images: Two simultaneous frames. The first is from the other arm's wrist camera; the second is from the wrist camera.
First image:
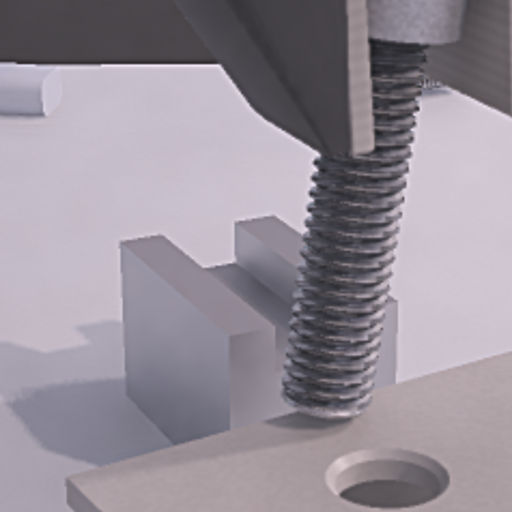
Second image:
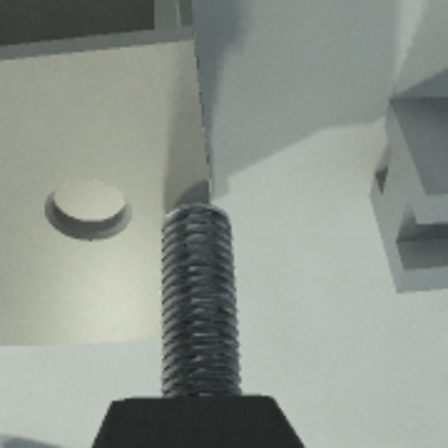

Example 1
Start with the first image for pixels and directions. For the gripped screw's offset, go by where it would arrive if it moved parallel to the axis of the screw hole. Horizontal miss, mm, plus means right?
-6.6 mm

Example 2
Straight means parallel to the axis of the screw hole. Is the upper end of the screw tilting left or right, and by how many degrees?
Right, 8 degrees

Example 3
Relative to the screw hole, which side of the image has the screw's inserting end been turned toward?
Left

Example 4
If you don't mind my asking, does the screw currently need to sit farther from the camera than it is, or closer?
closer

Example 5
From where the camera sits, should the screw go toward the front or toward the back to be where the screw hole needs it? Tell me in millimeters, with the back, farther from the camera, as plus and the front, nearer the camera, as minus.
-13.5 mm

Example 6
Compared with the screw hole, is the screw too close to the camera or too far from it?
Too far

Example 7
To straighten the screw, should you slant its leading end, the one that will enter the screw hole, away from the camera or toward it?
away

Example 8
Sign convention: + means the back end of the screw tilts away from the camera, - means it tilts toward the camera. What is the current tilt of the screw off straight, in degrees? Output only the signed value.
+4

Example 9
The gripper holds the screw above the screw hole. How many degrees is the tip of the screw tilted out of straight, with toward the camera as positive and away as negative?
+4°
